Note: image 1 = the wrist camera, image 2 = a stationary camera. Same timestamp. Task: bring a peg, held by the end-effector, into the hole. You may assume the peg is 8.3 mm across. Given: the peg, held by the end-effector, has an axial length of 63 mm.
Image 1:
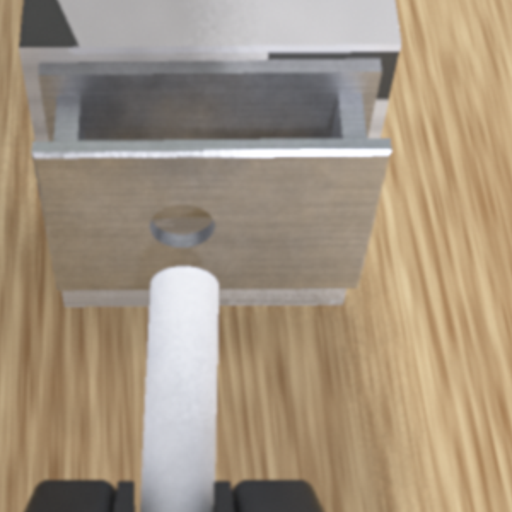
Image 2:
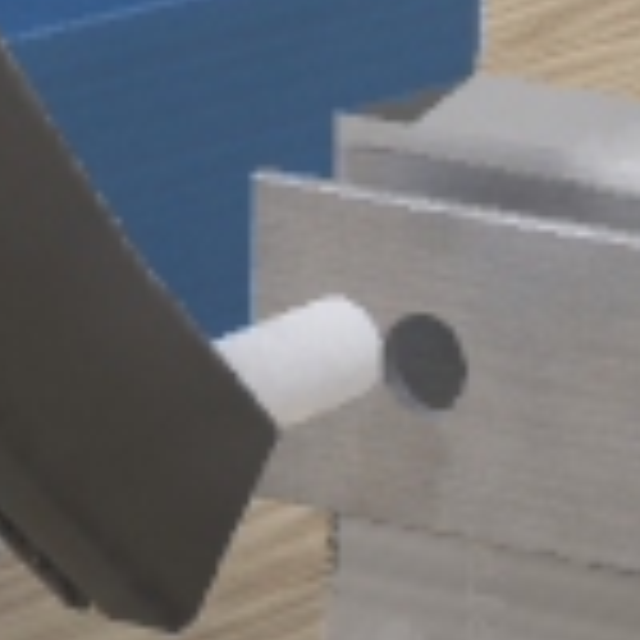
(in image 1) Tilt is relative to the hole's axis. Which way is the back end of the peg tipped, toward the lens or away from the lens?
Away from the lens
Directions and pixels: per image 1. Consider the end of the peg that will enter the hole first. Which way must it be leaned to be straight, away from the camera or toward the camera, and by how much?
Away from the camera, 3.9°
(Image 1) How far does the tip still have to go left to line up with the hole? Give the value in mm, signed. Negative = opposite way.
0
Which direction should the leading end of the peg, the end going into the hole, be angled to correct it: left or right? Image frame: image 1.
left
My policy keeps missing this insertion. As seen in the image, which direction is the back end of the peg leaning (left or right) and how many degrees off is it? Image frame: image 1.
Left, 1.9 degrees
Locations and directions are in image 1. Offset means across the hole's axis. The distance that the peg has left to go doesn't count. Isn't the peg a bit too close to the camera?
Yes
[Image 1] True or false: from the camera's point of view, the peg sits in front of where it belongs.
True
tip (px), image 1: [184, 286]
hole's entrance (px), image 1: [182, 226]
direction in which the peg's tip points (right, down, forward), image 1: [0.03, -0.92, 0.40]
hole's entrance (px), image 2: [423, 364]
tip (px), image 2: [340, 347]
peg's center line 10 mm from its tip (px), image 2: [264, 378]
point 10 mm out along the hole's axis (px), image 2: [353, 387]
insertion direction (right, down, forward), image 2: [0.60, -0.30, 0.74]
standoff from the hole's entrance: 12 mm
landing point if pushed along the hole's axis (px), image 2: [427, 319]
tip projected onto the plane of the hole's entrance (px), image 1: [184, 207]
